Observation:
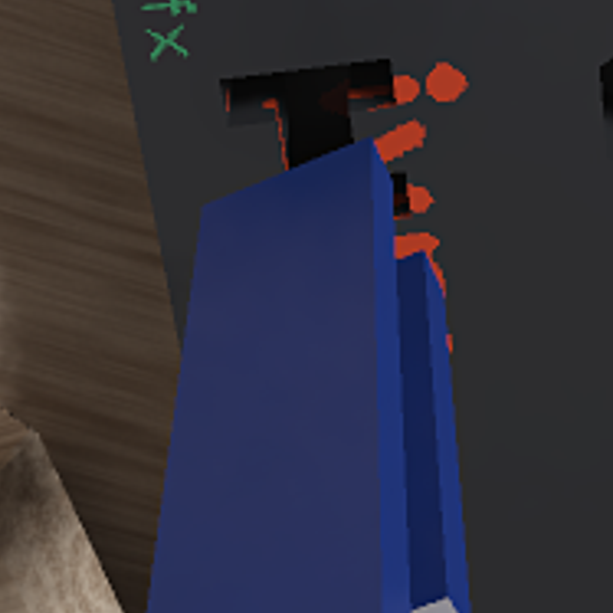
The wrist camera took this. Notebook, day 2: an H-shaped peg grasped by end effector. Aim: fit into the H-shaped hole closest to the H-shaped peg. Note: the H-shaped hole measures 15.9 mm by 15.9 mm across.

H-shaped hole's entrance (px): (317,149)
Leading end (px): (324,249)
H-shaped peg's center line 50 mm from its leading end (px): (318,547)
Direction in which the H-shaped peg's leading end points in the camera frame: [-0.04, -0.51, 0.86]
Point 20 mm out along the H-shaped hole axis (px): (315,235)
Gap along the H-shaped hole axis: 22 mm
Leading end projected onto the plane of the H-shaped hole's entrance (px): (325,154)

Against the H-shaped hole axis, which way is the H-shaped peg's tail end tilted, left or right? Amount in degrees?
0°

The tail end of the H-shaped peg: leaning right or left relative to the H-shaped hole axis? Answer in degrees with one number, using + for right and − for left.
0

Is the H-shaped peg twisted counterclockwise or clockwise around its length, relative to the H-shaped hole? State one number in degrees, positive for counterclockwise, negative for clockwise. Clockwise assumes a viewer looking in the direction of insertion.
16
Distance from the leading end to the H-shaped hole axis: 1 mm
